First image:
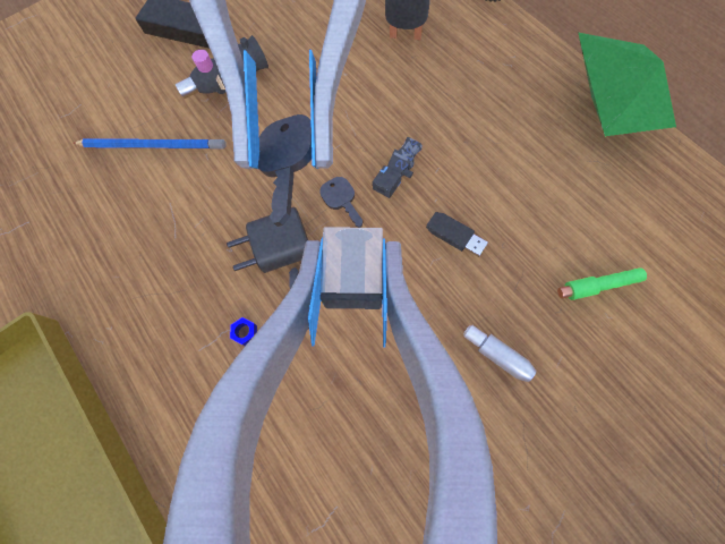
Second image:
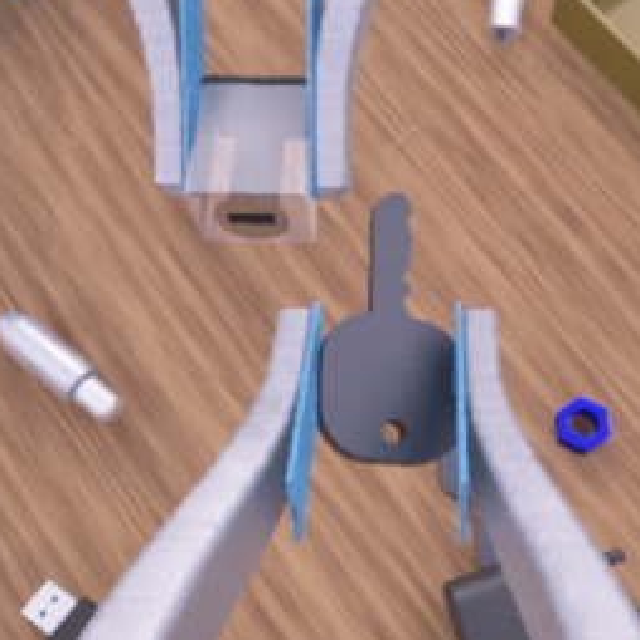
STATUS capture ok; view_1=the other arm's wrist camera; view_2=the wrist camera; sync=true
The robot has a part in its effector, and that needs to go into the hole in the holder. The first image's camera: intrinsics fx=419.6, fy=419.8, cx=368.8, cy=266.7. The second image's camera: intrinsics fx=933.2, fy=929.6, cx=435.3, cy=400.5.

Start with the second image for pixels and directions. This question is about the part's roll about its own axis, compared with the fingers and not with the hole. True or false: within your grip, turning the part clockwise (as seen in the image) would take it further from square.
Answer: True
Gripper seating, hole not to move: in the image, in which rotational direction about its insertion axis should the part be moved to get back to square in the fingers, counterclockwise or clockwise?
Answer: Counterclockwise
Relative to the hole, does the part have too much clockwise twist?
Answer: Yes.
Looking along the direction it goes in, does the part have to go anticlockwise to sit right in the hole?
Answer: Yes
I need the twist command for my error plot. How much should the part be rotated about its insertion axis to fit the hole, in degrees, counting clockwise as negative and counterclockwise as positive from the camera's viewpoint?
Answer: 22°
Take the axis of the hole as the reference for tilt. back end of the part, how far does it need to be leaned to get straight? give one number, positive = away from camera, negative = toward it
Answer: -7°
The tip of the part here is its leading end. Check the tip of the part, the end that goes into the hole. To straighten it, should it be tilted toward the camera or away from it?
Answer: Away from it
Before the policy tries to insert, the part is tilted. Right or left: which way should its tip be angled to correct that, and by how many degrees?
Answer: Right, 2 degrees
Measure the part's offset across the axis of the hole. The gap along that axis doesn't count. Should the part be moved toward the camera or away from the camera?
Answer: away from the camera
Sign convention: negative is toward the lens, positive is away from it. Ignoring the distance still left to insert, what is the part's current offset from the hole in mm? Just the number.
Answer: -12.7
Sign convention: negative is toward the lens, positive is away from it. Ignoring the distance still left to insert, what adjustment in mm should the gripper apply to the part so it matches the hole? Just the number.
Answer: 12.7
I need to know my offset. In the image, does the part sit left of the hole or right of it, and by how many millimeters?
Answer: Right of it, 24.3 mm
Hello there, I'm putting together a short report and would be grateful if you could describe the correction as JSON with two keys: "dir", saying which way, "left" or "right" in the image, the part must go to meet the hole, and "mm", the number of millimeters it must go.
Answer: {"dir": "left", "mm": 24.3}
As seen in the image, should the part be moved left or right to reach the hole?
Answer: Left
